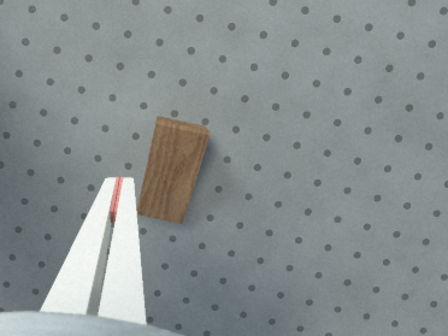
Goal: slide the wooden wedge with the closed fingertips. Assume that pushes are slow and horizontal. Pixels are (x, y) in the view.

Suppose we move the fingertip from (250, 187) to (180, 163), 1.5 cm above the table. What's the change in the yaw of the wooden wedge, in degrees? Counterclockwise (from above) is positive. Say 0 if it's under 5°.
0
